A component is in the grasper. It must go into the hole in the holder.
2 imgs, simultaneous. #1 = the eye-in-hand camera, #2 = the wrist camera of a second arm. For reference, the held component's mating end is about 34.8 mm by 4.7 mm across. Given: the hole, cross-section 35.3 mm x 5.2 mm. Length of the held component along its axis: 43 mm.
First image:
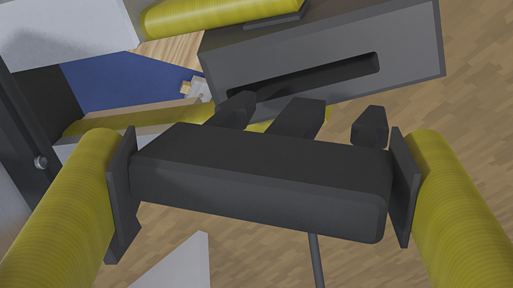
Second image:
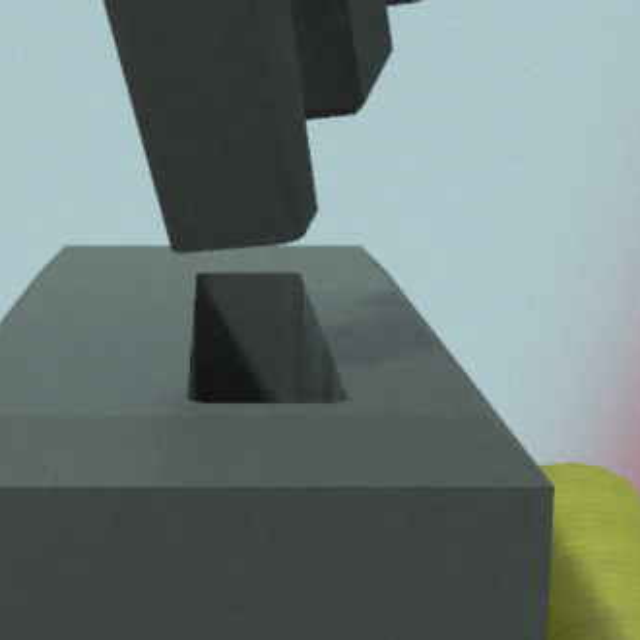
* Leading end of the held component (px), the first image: (309, 108)
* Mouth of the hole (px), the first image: (301, 81)
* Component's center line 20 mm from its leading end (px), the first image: (285, 142)
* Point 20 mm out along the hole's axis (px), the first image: (308, 121)
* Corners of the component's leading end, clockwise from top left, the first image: (241, 90), (385, 106), (382, 127), (241, 110)
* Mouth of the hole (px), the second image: (255, 323)
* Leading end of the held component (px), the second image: (323, 95)
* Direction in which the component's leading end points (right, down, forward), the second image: [0.19, 0.85, 0.49]
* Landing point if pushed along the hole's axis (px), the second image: (320, 321)
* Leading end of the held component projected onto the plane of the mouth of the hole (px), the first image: (306, 91)
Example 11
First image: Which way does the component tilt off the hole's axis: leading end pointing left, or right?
Right
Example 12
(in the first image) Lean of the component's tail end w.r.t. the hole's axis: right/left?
Left
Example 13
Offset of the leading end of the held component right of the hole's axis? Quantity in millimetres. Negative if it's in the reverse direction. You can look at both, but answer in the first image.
+0.7
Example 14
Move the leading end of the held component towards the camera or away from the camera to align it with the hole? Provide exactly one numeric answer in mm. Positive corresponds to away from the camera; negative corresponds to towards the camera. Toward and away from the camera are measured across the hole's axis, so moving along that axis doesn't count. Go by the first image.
-2.7
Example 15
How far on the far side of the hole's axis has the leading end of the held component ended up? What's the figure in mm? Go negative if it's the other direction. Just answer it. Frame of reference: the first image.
+2.7
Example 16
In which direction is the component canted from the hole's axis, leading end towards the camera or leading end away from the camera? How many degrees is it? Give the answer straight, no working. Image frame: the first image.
10 degrees away
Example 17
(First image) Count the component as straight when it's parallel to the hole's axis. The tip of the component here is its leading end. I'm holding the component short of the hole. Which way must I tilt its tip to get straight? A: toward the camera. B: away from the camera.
A
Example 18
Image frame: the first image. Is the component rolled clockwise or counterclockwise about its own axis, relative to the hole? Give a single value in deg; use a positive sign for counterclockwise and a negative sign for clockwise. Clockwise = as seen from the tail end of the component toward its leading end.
-16
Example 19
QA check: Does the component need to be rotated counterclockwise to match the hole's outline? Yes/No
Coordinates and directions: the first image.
Yes
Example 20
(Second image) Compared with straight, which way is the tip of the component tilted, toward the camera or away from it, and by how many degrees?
Away from the camera, 15°
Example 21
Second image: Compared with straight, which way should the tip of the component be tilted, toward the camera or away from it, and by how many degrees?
Toward the camera, 15°
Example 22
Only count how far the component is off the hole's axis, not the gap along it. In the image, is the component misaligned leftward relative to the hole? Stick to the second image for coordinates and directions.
No
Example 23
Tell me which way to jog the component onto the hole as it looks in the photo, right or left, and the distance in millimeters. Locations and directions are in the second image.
Left, 2.7 millimeters
